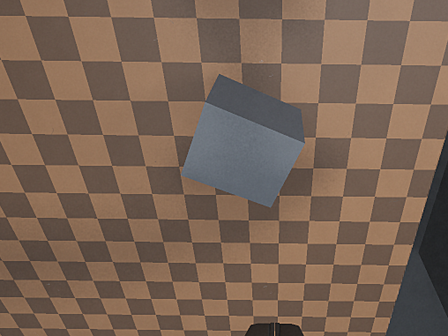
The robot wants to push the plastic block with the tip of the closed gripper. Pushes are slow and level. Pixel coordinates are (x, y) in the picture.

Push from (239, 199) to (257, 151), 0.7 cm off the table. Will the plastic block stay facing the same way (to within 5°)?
No.
